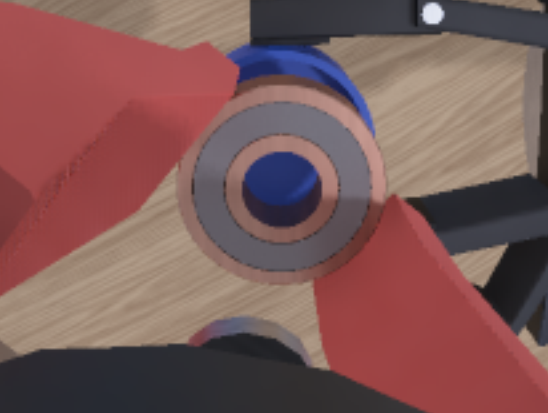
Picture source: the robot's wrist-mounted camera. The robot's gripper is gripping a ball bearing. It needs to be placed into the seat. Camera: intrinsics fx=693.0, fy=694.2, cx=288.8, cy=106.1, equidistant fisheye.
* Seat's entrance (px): (278, 147)
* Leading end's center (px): (280, 171)
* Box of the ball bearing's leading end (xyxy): [183, 75, 376, 259]
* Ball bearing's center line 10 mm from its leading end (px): (281, 188)
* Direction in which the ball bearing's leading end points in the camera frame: [-0.03, -0.20, 0.98]
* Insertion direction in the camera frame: [-0.03, -0.20, 0.98]
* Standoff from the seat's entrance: 16.7 mm
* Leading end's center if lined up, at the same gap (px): (280, 171)
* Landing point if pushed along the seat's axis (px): (279, 147)

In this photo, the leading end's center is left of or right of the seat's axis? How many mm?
0.0 mm

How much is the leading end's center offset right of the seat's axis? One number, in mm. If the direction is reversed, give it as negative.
0.0
